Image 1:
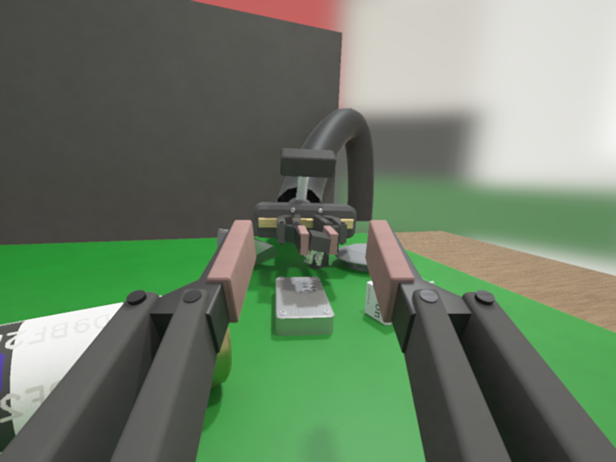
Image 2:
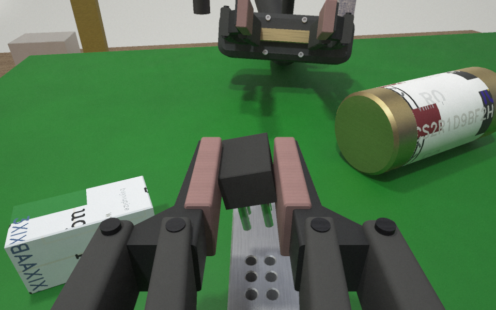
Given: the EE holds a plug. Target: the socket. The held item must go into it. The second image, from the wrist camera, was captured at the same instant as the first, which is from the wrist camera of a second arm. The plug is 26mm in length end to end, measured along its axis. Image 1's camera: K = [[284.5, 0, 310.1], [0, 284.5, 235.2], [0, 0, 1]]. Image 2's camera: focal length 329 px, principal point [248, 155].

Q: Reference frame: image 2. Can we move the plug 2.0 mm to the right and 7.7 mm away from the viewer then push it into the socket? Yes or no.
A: No. That move goes the wrong way. Swing the plug's back end 11° to the right, pivoting on its leading end. Shift the plug 2.0 mm to the right and 7.7 mm toward the viewer. Then guide it straight in.
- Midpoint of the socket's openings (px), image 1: [309, 286]
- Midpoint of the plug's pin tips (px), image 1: [313, 261]
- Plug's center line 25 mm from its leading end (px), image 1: [319, 235]
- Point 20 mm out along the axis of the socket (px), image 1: [310, 266]
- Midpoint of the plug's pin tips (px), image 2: [257, 211]
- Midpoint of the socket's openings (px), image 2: [261, 276]
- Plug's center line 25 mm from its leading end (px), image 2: [244, 155]
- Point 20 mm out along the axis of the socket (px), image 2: [262, 240]
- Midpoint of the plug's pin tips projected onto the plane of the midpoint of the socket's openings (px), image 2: [256, 260]
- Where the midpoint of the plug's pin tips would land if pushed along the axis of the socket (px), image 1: [312, 289]

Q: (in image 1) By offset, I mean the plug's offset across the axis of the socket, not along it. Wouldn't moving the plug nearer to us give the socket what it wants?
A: No
